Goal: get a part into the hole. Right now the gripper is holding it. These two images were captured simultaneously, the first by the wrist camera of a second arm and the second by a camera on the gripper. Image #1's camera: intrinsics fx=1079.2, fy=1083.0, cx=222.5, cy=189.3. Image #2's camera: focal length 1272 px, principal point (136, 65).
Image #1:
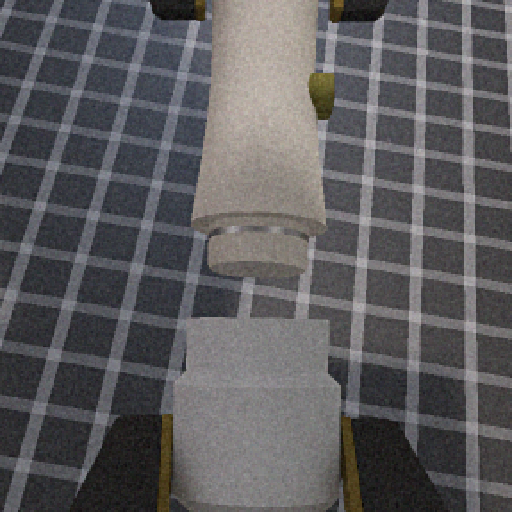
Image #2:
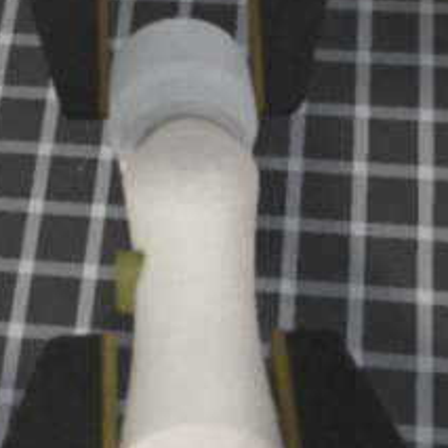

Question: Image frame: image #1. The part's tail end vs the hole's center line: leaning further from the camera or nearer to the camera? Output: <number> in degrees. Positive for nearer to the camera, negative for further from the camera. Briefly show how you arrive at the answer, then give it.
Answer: Tip at (257, 270)
30 mm back along its center line: (263, 50)
If it were straight, that would be at (260, 41)
The difference has a component of 6.7 px further from the camera
At about 2.01 px/mm, that's 6.7 / 2.01 = 3.3 mm
Its tail end leans asin(3.3 / 30) = 6° that way, so its tip points nearer to the camera
So: -6
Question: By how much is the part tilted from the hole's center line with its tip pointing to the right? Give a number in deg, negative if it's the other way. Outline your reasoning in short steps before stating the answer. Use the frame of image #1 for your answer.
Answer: Tip at (257, 270)
30 mm back along its center line: (263, 50)
If it were straight, that would be at (260, 41)
The difference has a component of 3.9 px to the right
At about 7.5 px/mm, that's 3.9 / 7.5 = 0.5 mm
Its tail end leans asin(0.5 / 30) = 1° that way, so its tip points to the left
So: -1
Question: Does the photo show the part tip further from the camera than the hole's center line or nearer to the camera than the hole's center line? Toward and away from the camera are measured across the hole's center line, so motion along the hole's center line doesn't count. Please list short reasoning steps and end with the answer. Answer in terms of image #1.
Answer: Image #1: tip at (257, 270), hole at (257, 319)
Image #2: tip at (189, 155), hole at (185, 158)
Let g be the gap along the axis, d the offset away from image #1's camera, and s the offset to the right in image #1
s ≈ -0.1 mm
In image #1 it looks 6.2 mm out along the axis: 1.0 g - 0.02 d = 6.2
In image #2 it looks -0.4 mm out along the axis: 0.54 g + 0.84 d - 0.09 s = -0.4
Solving: g = 6.1 mm, d = -4.4 mm
So: nearer
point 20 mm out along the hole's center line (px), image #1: (259, 168)
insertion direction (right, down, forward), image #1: [-0.02, 0.99, -0.14]
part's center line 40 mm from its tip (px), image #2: (198, 388)
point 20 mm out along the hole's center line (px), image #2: (192, 244)
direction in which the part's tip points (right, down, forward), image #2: [0.01, -0.57, 0.82]
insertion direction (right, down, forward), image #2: [-0.01, -0.48, 0.88]
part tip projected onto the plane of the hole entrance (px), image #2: (187, 131)
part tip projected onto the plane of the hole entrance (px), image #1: (256, 318)
